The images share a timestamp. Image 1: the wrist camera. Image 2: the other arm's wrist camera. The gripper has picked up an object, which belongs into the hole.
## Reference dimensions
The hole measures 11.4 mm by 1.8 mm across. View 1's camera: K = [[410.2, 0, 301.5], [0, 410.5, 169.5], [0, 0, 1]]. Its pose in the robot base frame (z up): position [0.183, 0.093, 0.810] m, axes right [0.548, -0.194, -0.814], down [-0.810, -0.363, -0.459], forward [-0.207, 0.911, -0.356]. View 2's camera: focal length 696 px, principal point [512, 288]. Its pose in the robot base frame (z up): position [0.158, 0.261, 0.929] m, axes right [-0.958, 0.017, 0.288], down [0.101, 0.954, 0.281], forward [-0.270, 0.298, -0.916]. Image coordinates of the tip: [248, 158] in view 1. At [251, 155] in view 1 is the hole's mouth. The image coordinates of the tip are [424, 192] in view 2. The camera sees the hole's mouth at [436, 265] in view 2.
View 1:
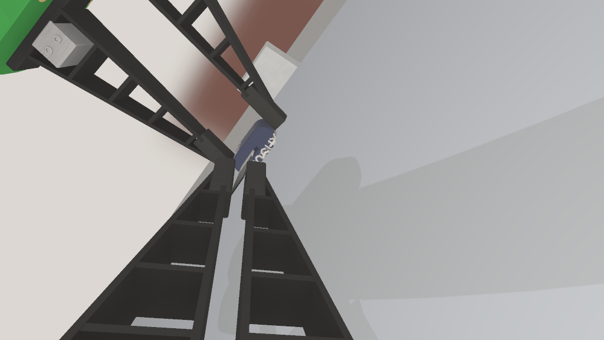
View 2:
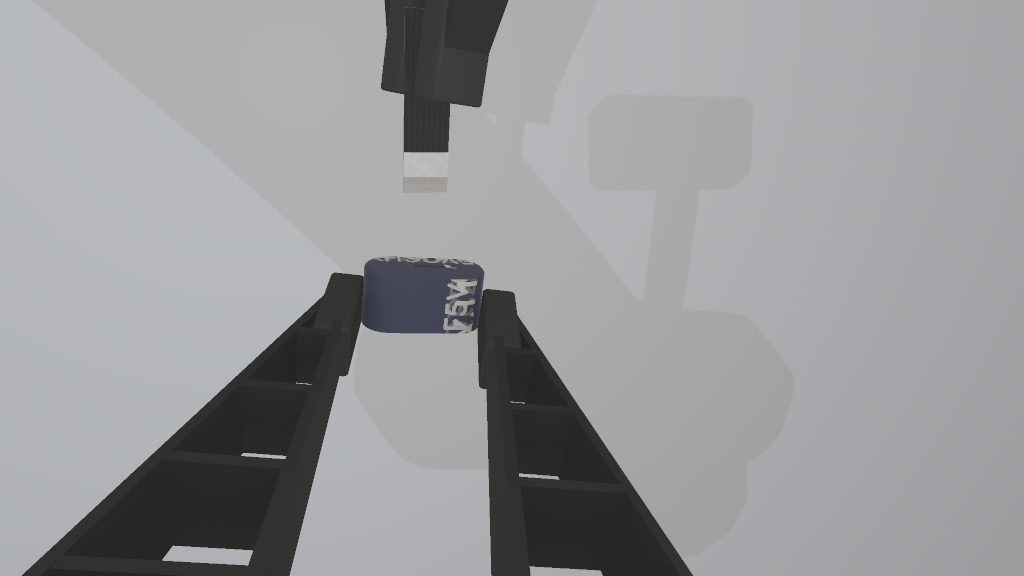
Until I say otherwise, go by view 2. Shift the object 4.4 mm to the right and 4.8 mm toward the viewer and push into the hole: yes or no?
No. That move goes the wrong way. Tilt the object's tail end 3° to the right and 6° away from the viewer, pivoting on its tip. Shift the object 4.4 mm to the right and 4.8 mm away from the viewer. Then push it straight in.
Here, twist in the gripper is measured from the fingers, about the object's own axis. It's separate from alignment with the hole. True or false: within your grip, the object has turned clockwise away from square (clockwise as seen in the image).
True
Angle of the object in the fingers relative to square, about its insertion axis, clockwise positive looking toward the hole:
+26°
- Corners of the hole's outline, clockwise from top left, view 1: [256, 146], [259, 148], [247, 163], [244, 162]
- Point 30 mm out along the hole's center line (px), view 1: [247, 178]
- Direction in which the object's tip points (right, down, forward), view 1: [-0.01, -0.31, 0.95]
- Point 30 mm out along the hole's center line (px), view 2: [446, 151]
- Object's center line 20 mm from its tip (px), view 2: [427, 109]
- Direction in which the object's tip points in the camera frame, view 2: [-0.08, 0.89, 0.45]
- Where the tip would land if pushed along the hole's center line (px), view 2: [418, 270]
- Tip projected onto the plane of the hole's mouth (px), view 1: [250, 144]
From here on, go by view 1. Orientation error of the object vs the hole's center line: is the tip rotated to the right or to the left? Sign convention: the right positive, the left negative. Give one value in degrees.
3
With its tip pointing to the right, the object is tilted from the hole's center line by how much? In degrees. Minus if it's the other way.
3
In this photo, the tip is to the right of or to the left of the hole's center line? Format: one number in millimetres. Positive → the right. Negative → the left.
-1.7
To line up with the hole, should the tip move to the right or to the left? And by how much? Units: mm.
Right, 1.7 mm
